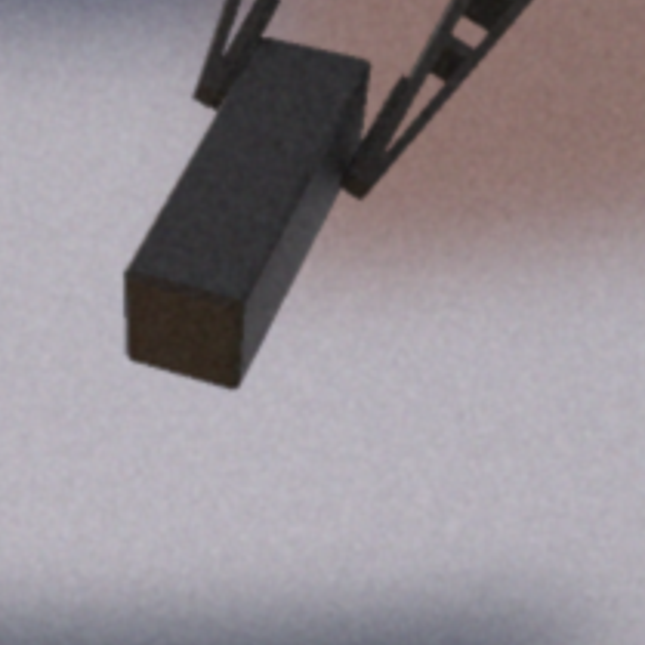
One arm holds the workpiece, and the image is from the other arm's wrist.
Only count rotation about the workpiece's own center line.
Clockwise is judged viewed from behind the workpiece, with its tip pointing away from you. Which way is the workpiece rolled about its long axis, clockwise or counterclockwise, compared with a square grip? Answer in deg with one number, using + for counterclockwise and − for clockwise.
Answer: -22

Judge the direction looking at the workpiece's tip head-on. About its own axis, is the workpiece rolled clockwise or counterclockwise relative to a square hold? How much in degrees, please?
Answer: counterclockwise, 22 deg

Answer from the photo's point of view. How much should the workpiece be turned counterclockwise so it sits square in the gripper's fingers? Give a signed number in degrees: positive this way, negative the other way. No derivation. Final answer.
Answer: -22

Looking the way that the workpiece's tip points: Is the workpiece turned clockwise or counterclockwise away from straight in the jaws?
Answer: clockwise
